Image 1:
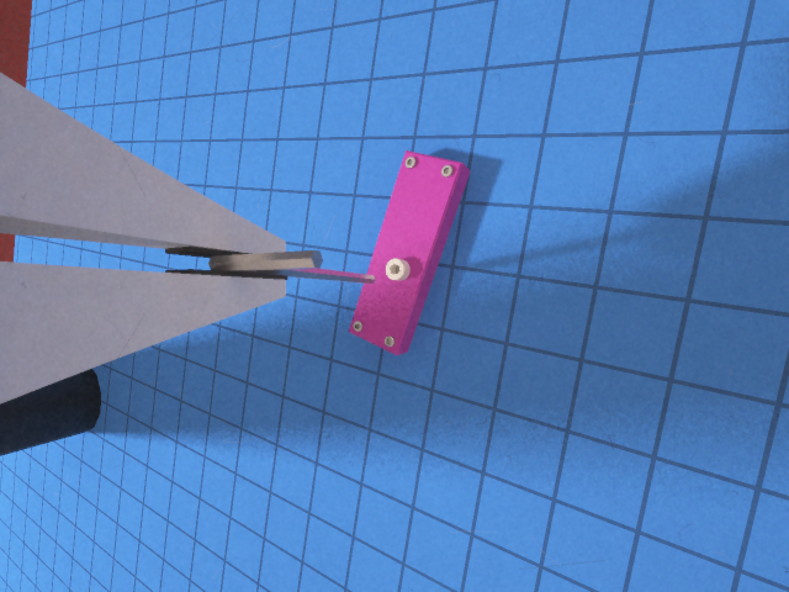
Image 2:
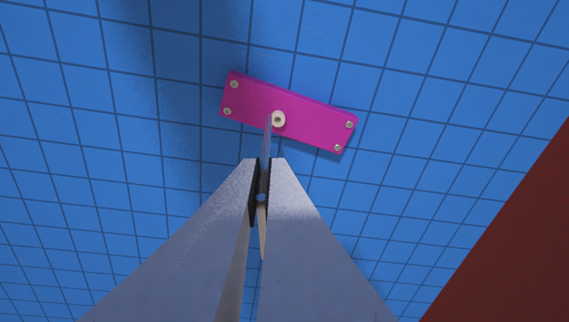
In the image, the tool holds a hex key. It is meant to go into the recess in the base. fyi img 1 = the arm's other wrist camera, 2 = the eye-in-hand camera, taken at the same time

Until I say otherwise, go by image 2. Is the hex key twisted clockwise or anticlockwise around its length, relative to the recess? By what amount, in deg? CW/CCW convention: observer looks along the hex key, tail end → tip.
Unclear from this view: somewhere between 8 degrees anticlockwise and 43 degrees anticlockwise. I'd look again from closer, or from another side.

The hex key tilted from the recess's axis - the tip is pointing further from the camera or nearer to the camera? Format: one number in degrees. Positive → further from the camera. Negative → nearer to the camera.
-3

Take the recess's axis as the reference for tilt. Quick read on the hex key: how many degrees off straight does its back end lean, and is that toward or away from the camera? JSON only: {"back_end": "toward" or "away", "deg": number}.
{"back_end": "away", "deg": 3}

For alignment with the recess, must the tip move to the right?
Yes

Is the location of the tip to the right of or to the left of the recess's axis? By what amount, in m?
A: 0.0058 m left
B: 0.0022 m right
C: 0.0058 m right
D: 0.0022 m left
A

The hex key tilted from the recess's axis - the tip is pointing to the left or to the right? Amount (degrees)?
1 degree left

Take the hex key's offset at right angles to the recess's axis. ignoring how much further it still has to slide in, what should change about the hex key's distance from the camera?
make it farther

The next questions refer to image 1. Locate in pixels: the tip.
(371, 279)

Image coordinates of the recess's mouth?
(394, 269)

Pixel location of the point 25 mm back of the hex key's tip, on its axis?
(342, 276)

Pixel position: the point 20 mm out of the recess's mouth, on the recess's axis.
(374, 266)

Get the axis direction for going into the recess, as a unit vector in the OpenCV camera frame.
[0.44, 0.00, 0.90]

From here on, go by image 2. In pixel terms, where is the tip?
(269, 116)

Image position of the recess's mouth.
(277, 120)

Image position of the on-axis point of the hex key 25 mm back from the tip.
(267, 133)

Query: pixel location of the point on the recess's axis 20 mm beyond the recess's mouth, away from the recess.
(277, 131)

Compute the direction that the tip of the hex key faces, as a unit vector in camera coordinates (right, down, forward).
[-0.02, -0.51, 0.86]

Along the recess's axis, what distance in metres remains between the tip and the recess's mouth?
0.0112 m

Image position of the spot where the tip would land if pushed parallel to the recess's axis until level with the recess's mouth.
(269, 111)

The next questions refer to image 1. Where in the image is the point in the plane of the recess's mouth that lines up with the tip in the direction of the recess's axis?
(383, 280)

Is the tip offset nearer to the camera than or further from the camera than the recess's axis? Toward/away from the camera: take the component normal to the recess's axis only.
Further

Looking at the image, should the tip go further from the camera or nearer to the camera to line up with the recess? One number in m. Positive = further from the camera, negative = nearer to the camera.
-0.0056
